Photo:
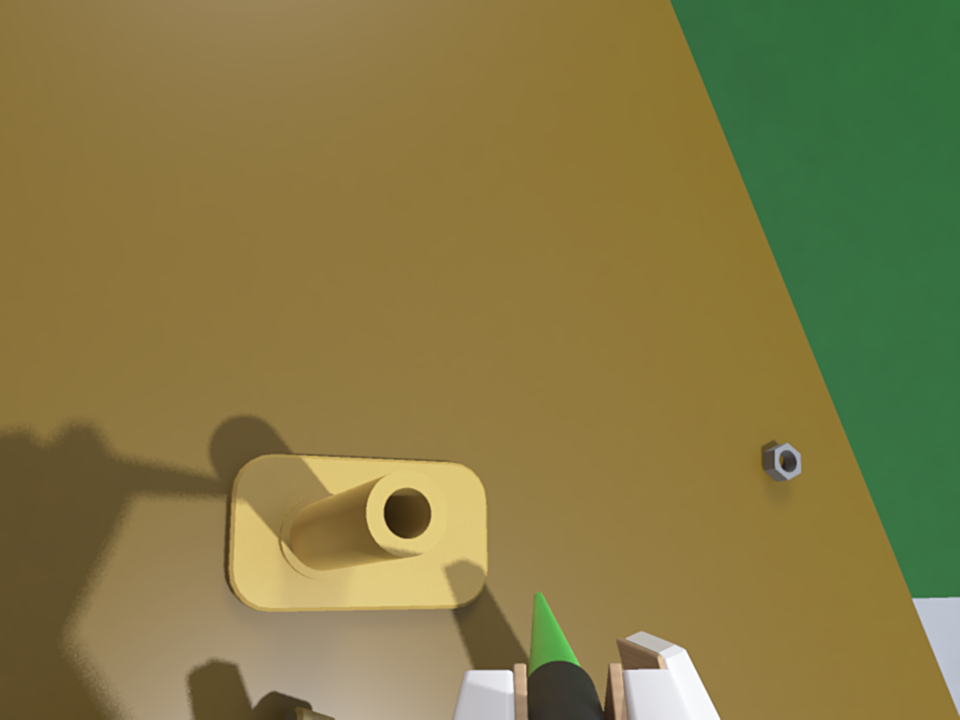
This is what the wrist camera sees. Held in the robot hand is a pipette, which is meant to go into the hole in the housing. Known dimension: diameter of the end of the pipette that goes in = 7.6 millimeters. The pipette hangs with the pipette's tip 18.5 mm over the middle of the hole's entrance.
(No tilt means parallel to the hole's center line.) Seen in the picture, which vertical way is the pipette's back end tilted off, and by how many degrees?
Down, 9°
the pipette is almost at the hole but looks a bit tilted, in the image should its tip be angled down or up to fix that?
its tip should be angled down.
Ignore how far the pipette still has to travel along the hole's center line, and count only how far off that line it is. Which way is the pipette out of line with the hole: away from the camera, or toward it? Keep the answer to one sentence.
It is out of line away from the camera.
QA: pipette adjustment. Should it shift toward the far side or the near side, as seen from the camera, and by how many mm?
Near side, 15 mm
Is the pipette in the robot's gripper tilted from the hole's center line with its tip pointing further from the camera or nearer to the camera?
further
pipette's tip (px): [538, 596]
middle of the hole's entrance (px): [407, 513]
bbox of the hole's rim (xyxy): [383, 487, 431, 538]
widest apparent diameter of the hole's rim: 52 px
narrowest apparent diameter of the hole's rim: 48 px
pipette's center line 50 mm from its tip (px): [556, 684]
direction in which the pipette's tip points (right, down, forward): [0.01, 0.02, 1.00]
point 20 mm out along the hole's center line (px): [450, 501]
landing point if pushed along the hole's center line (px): [492, 598]
